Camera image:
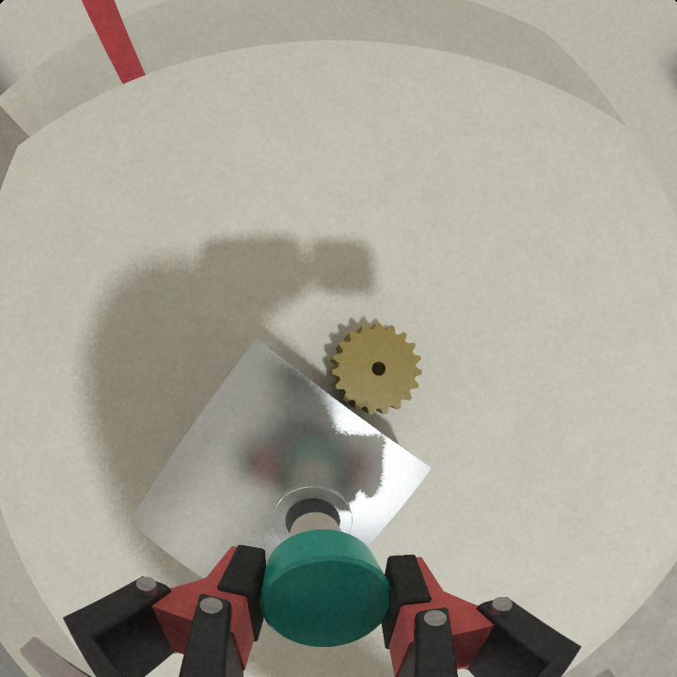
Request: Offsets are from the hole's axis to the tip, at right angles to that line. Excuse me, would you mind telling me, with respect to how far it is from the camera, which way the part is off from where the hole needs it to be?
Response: Too near the camera
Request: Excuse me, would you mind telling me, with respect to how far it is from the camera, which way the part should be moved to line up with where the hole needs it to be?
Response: Farther from the camera
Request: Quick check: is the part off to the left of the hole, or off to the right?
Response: It's off to the right.
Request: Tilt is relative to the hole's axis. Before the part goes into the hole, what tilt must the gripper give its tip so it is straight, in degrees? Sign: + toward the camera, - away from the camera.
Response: +5°
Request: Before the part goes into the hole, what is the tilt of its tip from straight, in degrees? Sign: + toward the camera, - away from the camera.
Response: -5°
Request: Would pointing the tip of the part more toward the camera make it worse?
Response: No
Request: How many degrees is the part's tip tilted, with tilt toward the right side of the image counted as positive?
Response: -2°
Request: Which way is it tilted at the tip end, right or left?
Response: left
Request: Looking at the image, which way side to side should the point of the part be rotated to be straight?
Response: Right
